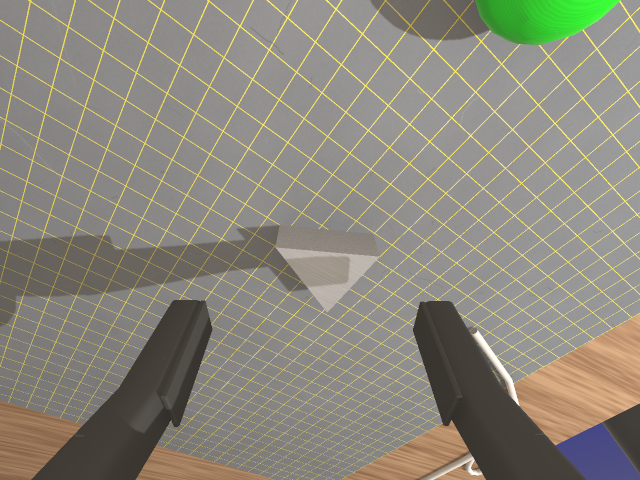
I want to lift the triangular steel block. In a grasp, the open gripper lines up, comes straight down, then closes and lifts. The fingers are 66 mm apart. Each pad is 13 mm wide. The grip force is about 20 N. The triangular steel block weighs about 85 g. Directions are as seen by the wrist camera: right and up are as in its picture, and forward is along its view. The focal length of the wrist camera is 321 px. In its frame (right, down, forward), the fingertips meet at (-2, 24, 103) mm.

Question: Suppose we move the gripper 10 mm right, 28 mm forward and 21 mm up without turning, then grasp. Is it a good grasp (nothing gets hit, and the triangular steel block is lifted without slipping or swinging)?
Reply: Yes.

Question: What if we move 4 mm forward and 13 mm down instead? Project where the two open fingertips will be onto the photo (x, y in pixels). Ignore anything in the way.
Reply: (214, 351) and (412, 351)

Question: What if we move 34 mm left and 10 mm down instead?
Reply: (101, 345) and (308, 345)

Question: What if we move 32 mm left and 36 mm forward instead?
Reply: (163, 295) and (316, 296)

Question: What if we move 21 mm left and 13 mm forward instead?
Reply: (164, 306) and (347, 307)

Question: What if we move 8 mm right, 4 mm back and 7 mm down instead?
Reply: (230, 342) and (446, 343)

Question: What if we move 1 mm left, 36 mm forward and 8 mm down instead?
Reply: (237, 314) and (389, 315)

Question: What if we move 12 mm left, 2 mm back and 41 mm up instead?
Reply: (169, 184) and (379, 187)
